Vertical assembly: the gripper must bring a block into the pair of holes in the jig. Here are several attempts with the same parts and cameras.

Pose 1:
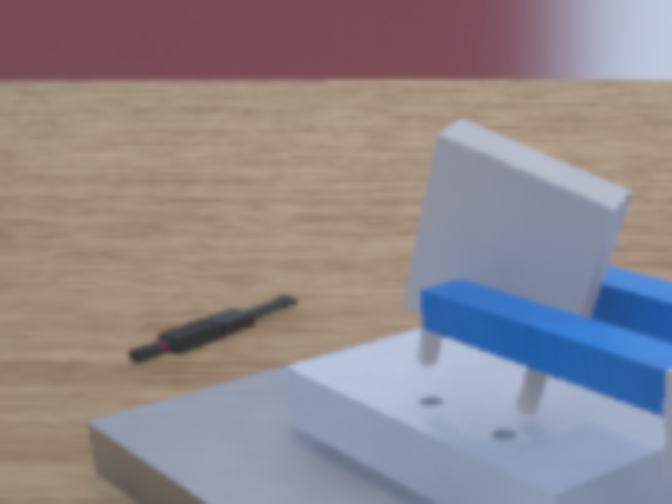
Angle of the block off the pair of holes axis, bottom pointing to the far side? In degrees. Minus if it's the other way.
16
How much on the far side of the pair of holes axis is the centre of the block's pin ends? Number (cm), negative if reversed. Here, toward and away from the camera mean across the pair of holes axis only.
0.19
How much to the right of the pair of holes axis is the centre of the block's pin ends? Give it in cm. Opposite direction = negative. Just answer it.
0.23
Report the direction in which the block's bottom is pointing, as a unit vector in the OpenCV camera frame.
[-0.22, 0.75, 0.62]
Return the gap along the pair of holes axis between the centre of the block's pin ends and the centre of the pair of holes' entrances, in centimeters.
0.76 cm

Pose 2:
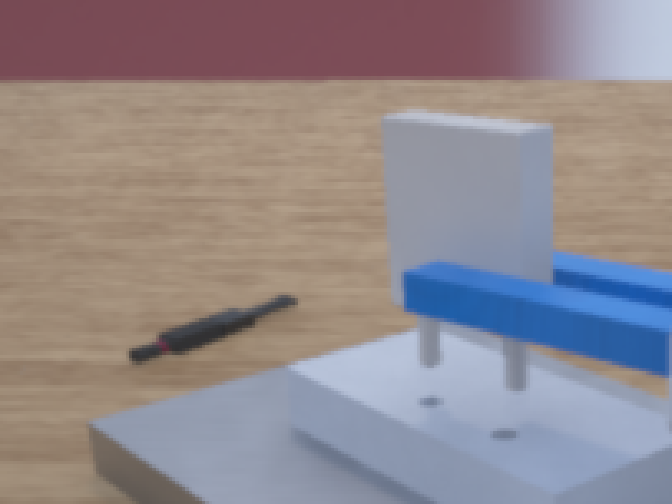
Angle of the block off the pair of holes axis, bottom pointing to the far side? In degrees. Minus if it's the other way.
-1
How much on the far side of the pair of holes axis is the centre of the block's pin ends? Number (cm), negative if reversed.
0.16
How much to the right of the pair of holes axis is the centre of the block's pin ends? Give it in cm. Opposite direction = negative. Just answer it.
0.16
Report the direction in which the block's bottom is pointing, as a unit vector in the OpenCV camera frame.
[0.02, 0.92, 0.40]
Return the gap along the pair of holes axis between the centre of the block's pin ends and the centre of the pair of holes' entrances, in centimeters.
0.99 cm
